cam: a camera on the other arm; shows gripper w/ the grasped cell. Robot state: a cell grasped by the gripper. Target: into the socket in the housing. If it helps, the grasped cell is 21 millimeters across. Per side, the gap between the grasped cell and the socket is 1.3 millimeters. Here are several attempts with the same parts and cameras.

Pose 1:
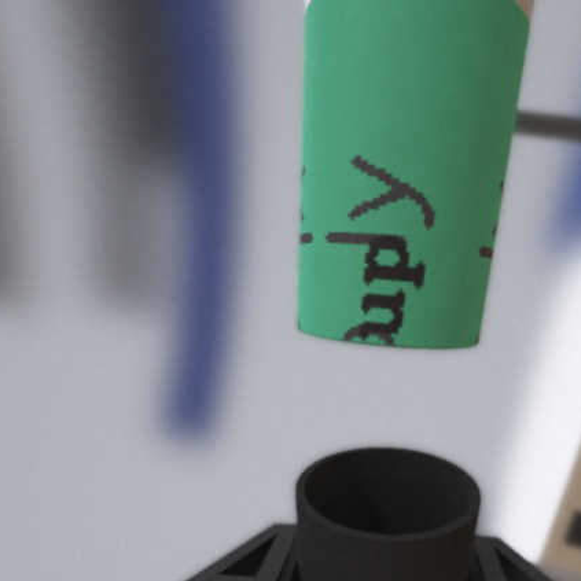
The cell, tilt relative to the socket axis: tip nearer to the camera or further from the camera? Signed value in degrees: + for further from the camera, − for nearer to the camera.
-8.3
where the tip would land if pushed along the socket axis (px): (379, 492)

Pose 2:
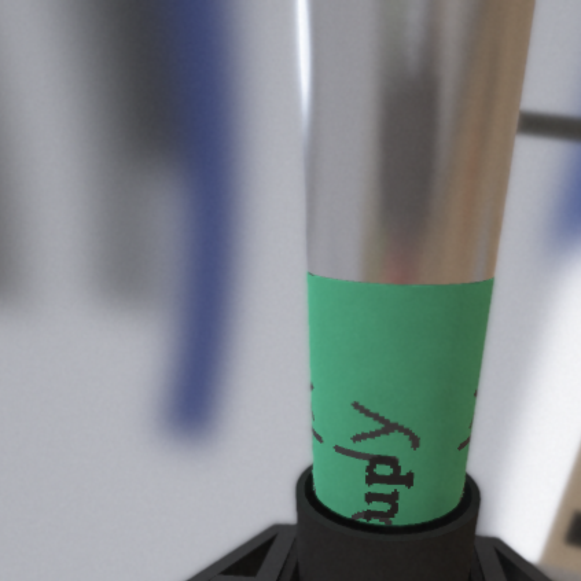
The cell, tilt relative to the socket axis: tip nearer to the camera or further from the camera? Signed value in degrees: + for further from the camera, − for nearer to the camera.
0.0
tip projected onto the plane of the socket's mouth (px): (387, 486)

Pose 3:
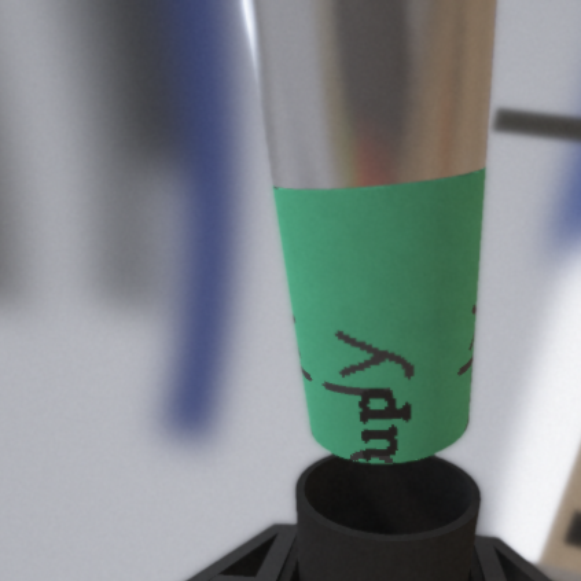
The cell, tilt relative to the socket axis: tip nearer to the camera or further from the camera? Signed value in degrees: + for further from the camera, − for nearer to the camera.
7.1
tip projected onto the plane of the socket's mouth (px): (385, 483)

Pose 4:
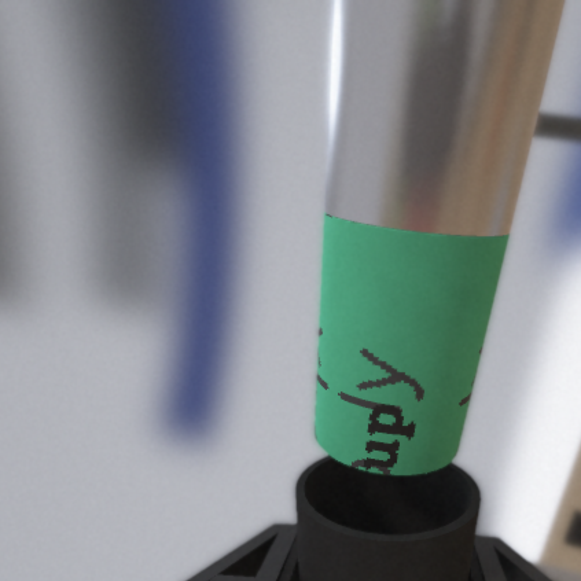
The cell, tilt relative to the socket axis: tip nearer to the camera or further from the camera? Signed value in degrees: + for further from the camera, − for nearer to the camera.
3.4
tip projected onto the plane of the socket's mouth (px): (384, 469)
